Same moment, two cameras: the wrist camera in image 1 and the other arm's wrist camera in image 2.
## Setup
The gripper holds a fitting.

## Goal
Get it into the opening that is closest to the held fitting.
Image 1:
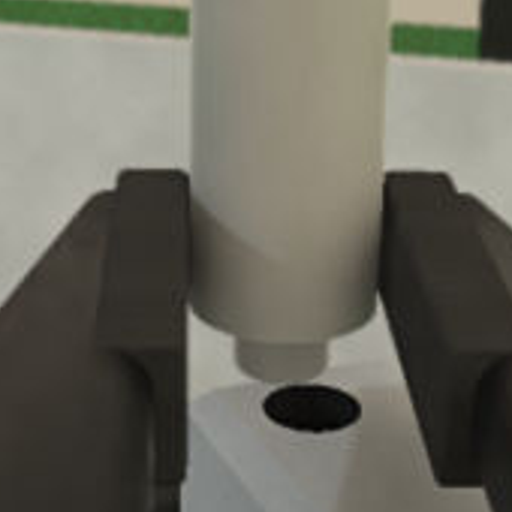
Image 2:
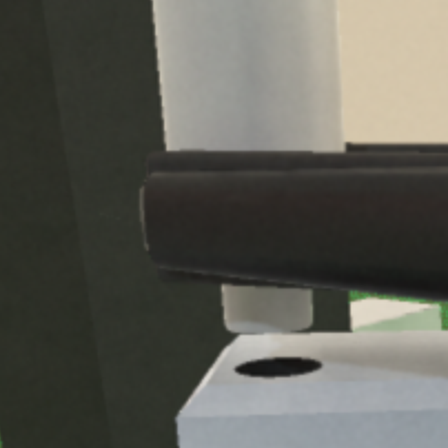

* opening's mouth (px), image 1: (311, 407)
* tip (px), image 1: (280, 362)
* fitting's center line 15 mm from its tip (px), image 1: (285, 199)
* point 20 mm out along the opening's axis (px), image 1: (319, 194)
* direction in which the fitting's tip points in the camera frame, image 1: [-0.01, 0.96, 0.28]
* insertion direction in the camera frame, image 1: [-0.01, 0.96, 0.28]
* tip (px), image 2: (269, 325)
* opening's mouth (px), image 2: (278, 366)
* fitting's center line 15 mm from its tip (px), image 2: (258, 167)
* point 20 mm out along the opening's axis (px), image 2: (265, 164)
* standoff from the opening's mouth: 5 mm
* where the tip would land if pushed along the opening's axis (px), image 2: (273, 374)
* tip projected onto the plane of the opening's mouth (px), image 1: (279, 412)
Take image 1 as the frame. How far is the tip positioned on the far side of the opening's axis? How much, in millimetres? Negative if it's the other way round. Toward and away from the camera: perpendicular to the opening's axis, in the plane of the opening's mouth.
-1
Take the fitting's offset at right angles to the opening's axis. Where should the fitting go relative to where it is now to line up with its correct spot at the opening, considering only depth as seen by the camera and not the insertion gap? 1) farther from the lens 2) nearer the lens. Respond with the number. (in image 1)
1
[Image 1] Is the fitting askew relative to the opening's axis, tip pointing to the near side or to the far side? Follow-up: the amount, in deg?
0°
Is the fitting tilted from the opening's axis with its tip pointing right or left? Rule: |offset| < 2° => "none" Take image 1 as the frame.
none
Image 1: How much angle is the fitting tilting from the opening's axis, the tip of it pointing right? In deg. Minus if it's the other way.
0
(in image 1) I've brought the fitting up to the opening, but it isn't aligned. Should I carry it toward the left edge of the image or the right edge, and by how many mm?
The right edge, 3 mm
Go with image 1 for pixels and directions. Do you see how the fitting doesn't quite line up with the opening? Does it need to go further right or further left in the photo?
It needs to go further right.
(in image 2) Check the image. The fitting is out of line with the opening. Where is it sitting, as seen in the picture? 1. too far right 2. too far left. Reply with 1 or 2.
2
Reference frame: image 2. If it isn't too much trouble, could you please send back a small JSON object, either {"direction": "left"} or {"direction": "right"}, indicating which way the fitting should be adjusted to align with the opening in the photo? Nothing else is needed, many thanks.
{"direction": "right"}
